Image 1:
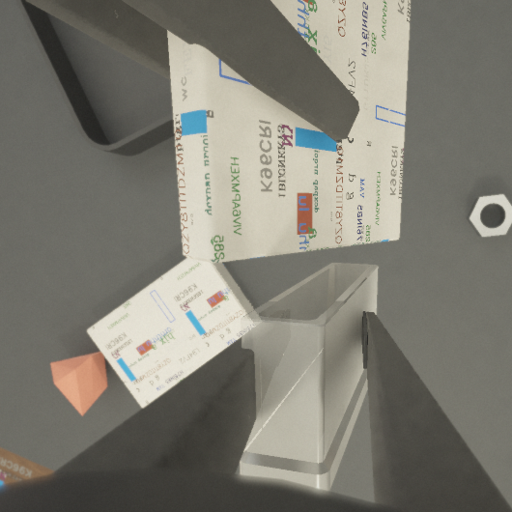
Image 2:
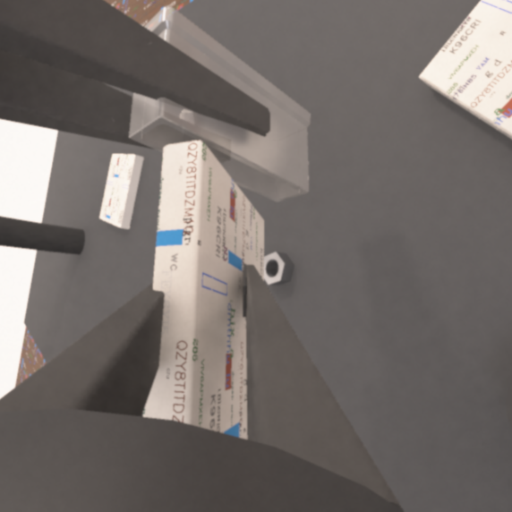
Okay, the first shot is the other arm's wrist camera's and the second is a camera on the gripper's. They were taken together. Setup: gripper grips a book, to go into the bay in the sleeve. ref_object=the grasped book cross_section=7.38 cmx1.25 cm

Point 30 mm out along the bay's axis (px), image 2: [230, 243]
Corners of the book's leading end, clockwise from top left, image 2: [164, 144], [200, 139], [263, 220], [240, 221]
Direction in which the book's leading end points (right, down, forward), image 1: [-0.02, 0.97, 0.22]
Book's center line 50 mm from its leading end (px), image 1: [314, 52]
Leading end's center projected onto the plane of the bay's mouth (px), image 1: [313, 287]
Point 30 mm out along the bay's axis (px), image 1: [329, 181]
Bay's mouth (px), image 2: [232, 169]
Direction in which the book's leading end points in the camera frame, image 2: [0.02, -0.97, 0.25]
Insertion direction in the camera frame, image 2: [0.02, -0.97, 0.25]
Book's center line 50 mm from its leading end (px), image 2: [221, 331]
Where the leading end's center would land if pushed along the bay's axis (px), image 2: [226, 161]

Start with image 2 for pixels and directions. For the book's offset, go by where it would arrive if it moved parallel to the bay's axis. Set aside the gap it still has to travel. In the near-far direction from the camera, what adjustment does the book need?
Move it farther from the camera.

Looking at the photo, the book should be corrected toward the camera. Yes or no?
No

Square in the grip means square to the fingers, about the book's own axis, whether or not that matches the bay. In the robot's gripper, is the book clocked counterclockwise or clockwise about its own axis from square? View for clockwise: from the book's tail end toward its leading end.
Counterclockwise
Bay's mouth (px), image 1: [328, 283]

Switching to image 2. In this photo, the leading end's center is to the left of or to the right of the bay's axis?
Left

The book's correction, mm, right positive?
2 mm

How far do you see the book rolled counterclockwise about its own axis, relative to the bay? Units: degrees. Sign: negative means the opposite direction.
-27
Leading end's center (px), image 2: [225, 190]
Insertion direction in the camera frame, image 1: [-0.02, 0.97, 0.22]
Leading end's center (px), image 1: [313, 246]
